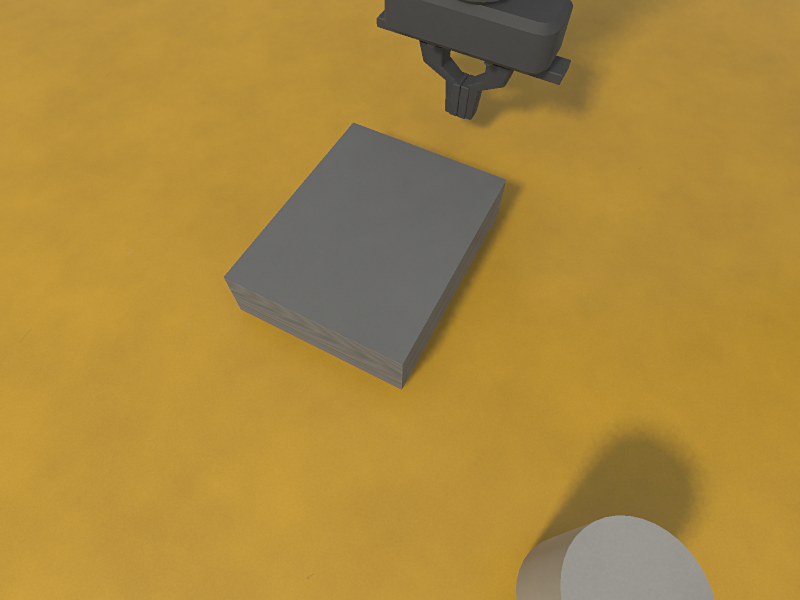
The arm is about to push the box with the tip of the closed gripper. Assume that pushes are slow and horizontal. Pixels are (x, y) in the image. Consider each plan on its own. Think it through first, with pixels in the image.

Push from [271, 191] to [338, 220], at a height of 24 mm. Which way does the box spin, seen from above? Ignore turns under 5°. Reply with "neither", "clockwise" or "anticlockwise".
Center of mass: [375, 243]
Looking along the push, its line passes 1 mm right of the center of mass.
That leaves almost no lever to turn it.
Answer: neither

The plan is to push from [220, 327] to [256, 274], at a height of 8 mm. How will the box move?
Center of mass: [375, 243]
Looking along the push, its line passes 54 mm left of the center of mass.
Pushing on the left turns it clockwise.
Answer: It slides, and turns clockwise by about 10° (seen from above).
